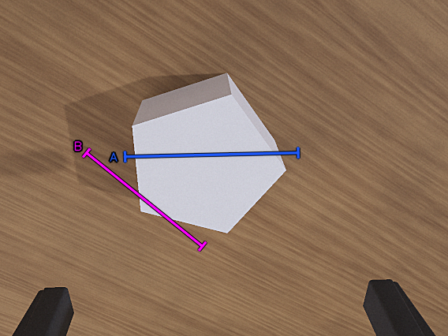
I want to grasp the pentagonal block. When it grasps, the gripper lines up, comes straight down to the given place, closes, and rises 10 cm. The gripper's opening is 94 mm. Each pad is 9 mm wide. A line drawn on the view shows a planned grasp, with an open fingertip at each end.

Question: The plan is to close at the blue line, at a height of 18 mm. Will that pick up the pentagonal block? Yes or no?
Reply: Yes
